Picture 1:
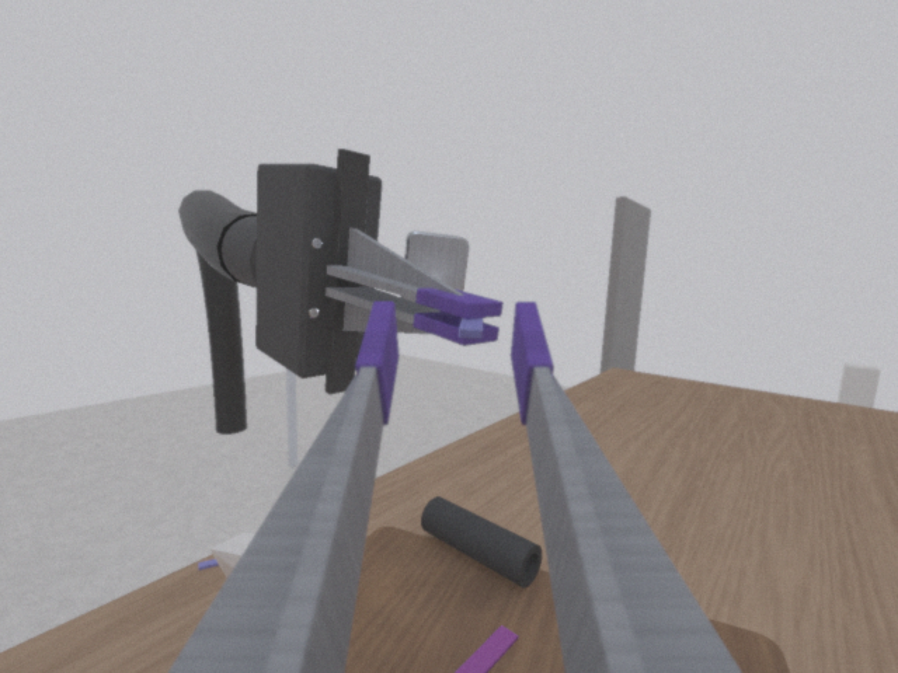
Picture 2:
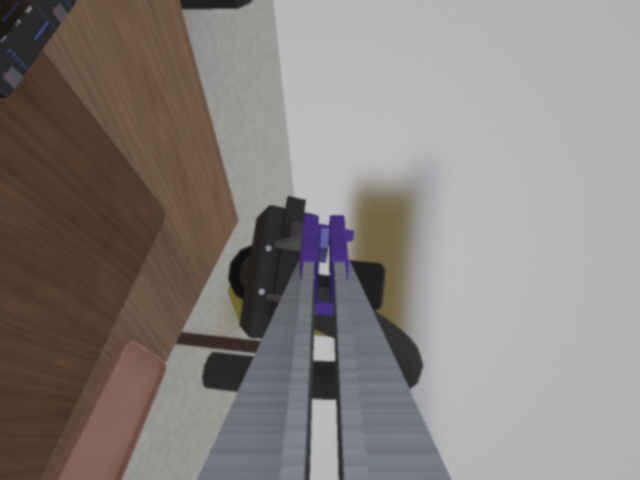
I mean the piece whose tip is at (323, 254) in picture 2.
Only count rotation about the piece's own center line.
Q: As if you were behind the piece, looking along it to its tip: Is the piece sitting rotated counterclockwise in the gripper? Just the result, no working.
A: no
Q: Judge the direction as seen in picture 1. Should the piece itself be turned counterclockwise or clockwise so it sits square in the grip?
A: clockwise
